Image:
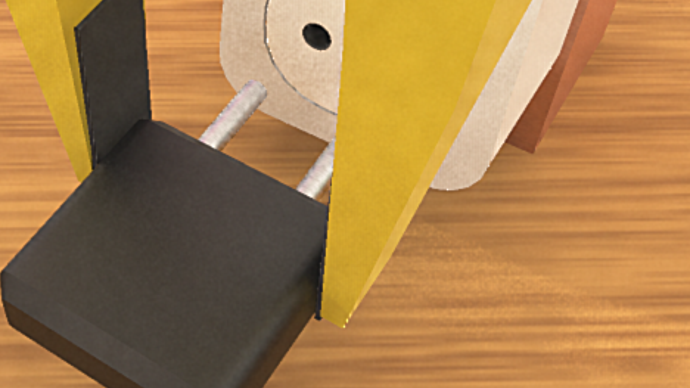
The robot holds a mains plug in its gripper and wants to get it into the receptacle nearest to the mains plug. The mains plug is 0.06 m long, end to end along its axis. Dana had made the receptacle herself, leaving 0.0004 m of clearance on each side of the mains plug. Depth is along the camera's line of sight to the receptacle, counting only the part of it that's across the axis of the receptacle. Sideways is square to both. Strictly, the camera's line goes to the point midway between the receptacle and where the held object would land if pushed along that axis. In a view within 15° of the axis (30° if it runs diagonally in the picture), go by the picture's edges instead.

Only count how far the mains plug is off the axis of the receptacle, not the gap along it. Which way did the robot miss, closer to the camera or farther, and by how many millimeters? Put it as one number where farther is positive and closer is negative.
+4.3 mm
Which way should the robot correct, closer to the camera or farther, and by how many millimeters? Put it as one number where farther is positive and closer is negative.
-4.3 mm
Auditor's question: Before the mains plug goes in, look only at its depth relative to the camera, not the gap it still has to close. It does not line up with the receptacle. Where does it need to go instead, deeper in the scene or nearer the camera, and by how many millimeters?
Nearer the camera, 4.3 mm
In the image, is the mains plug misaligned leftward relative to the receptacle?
Yes
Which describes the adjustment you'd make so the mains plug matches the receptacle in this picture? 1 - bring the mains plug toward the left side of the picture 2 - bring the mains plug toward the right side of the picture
2
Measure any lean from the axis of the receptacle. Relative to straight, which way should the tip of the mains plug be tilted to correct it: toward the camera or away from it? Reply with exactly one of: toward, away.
away
